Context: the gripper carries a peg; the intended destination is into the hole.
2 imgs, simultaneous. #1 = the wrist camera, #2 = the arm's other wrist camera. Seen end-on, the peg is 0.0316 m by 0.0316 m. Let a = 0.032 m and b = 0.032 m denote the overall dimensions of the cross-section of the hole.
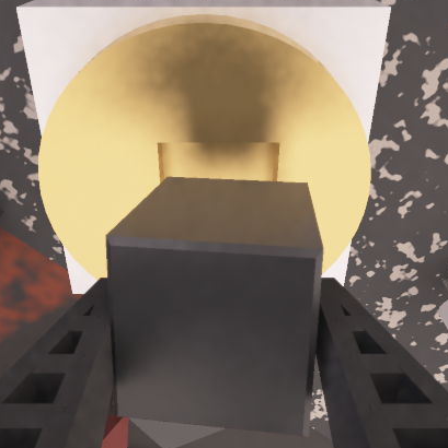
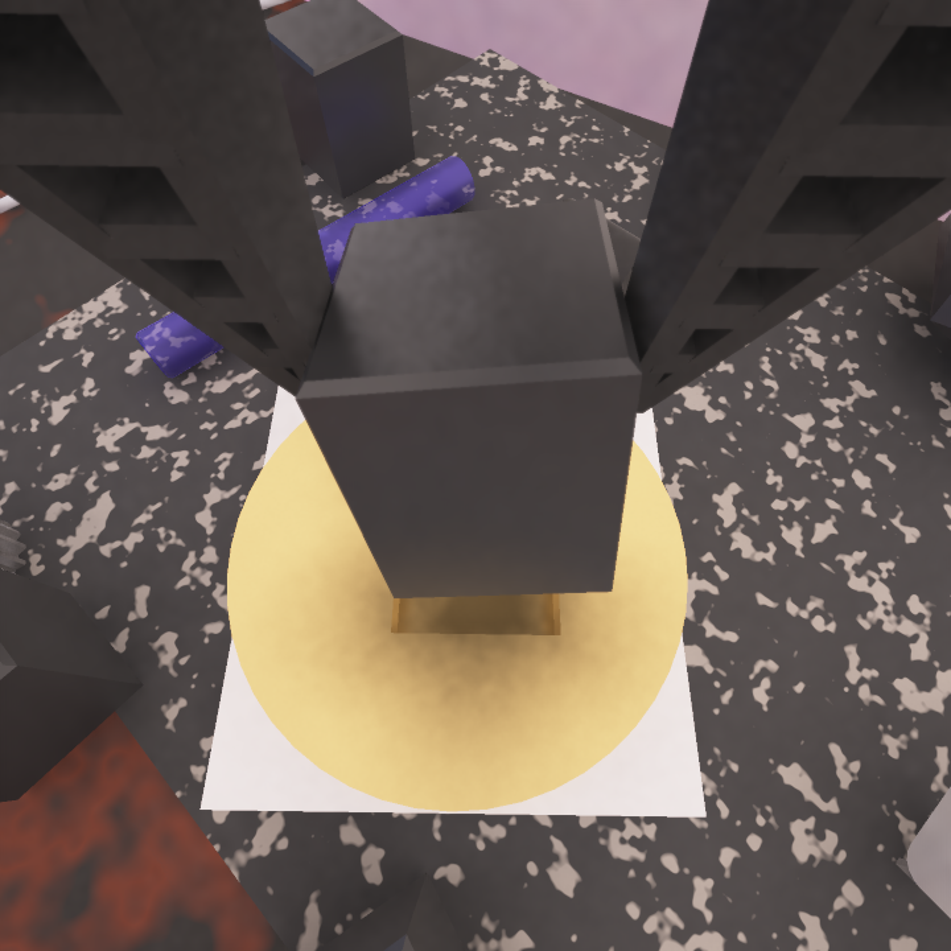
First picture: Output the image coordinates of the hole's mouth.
[218, 195]
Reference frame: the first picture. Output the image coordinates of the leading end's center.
[234, 243]
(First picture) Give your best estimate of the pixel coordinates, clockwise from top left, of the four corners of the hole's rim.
[157, 142], [279, 142], [272, 243], [164, 243]
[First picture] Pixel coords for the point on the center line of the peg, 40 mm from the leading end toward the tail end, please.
[211, 334]
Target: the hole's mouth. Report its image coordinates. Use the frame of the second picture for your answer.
[476, 552]
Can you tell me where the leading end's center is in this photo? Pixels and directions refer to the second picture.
[501, 510]
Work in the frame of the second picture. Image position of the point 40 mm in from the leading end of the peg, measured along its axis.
[470, 297]
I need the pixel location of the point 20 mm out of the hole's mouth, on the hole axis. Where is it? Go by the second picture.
[477, 517]
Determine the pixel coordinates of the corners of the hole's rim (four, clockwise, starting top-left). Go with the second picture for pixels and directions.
[402, 477], [553, 480], [560, 635], [390, 632]
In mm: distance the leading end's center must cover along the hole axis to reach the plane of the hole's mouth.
23 mm
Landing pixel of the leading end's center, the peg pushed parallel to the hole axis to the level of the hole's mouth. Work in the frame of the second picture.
[496, 551]
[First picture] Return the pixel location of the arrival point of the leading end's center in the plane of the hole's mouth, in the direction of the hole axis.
[232, 195]
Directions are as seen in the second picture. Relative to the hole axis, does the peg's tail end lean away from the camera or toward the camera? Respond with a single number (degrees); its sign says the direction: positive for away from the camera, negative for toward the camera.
14
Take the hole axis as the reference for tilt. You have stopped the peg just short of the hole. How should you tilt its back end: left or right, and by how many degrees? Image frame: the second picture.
Right, 8°
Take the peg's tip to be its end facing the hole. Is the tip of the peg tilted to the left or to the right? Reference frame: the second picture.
The tip is tilted to the right.
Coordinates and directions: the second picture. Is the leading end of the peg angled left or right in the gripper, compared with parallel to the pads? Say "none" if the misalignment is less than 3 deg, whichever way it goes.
Right
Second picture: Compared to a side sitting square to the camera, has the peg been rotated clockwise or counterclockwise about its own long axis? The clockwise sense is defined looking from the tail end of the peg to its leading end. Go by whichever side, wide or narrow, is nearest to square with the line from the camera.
Clockwise
